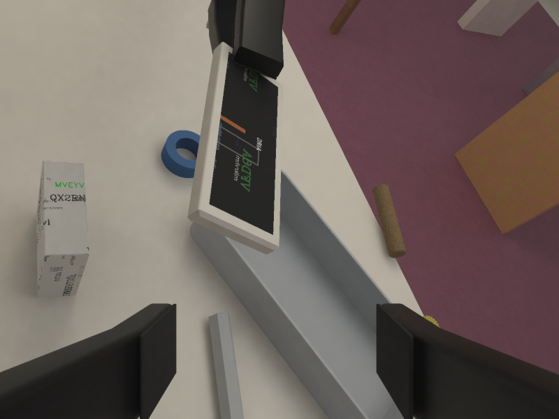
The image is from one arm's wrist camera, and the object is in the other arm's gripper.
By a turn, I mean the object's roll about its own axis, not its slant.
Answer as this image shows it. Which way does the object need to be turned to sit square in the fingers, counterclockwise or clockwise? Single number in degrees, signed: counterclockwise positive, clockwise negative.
16

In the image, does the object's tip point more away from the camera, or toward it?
toward

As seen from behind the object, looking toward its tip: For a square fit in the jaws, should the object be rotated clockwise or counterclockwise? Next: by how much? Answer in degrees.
16 degrees clockwise
